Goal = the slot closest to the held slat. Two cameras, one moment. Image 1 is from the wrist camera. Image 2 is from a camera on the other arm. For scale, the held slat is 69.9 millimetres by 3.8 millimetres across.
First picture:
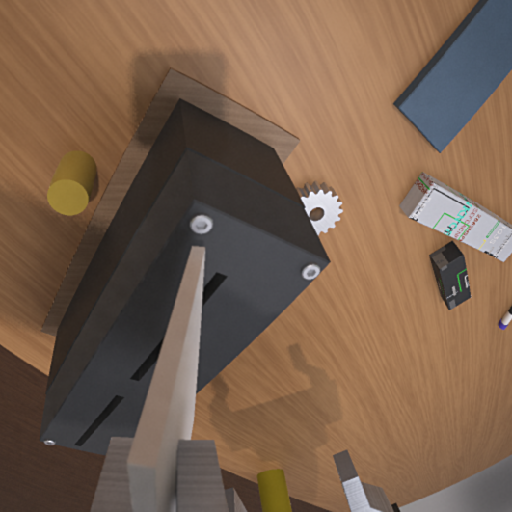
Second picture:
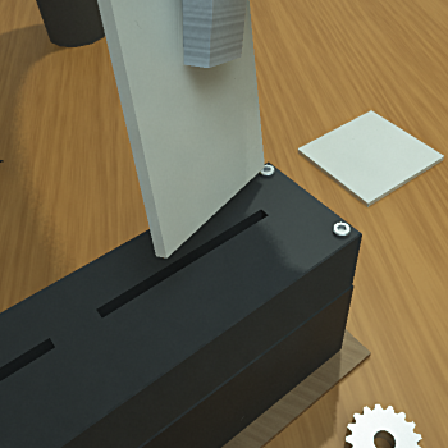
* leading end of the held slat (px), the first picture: (193, 345)
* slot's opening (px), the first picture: (171, 335)
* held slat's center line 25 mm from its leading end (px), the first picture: (182, 399)
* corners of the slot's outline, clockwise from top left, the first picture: (216, 271), (227, 276), (138, 381), (129, 378)
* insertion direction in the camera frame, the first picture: [-0.06, -0.63, 0.77]
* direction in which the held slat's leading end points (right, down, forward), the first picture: [0.12, -0.39, 0.91]
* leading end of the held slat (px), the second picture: (218, 205)
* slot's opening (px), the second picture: (188, 259)
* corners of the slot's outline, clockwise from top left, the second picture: (96, 309), (261, 209), (268, 215), (102, 318)
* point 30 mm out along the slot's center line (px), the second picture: (175, 199)
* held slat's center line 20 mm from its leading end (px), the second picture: (210, 150)
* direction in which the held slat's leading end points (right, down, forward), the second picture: [0.10, 0.87, 0.48]
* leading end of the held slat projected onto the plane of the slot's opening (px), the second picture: (222, 235)
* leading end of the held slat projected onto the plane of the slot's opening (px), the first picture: (190, 309)
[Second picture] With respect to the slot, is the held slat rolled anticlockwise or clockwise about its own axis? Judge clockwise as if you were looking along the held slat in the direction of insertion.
anticlockwise
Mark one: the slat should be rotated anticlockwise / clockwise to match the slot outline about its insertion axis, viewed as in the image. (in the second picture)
clockwise
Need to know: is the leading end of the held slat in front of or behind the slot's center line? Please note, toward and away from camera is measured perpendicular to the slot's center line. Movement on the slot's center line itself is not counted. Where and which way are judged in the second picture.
behind
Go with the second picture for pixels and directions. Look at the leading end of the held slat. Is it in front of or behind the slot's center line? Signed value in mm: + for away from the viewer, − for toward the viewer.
8.3
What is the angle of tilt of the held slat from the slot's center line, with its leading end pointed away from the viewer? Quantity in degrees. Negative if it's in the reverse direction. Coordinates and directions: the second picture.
-20
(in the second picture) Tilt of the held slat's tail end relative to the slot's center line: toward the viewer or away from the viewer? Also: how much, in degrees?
20 degrees away
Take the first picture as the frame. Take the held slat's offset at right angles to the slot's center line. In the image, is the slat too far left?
No
